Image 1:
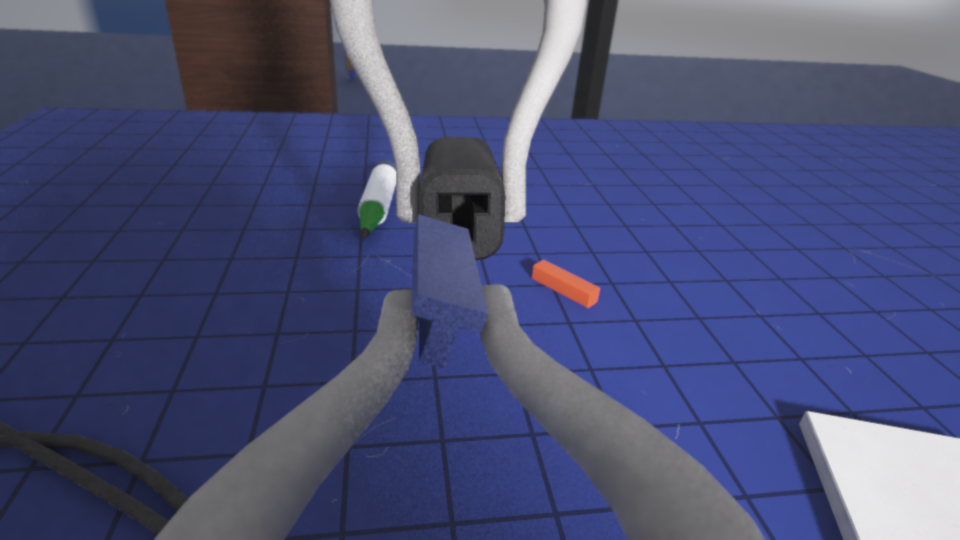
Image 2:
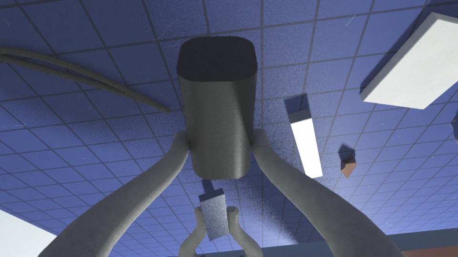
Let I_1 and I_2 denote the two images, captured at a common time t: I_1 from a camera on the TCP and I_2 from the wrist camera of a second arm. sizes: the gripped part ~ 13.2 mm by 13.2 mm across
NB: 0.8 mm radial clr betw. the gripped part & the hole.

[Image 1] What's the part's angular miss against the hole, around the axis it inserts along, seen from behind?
18 degrees clockwise
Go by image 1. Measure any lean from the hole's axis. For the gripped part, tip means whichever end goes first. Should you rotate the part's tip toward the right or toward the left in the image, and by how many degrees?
Toward the right, 2°
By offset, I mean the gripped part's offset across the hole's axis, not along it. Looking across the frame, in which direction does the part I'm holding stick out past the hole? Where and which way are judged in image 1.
To the left.
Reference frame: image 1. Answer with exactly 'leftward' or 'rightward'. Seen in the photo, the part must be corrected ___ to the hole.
rightward
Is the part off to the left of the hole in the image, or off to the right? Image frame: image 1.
It's off to the left.
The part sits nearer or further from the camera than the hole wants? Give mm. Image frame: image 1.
Nearer, 1.6 mm.
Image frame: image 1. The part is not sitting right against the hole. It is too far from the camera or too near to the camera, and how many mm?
Too near to the camera, by 1.6 mm.
